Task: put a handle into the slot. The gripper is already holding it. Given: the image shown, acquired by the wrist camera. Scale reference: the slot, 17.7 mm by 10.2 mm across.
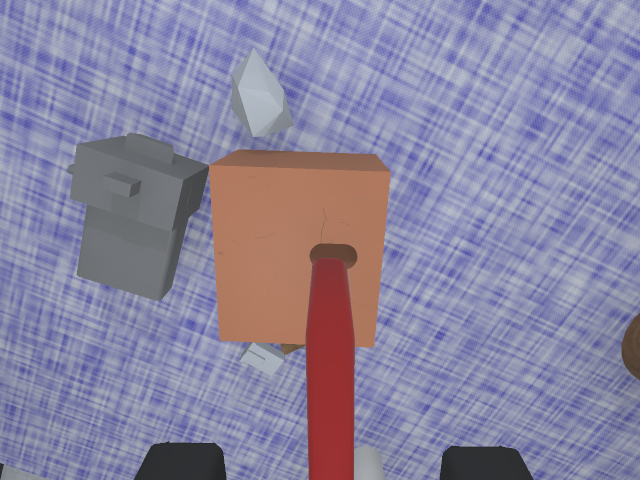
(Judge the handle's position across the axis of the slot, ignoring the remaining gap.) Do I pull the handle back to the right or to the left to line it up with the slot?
right
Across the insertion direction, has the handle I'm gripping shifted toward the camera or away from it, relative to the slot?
It has shifted away from the camera.
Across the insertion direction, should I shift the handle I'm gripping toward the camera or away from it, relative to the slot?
I should shift it toward the camera.
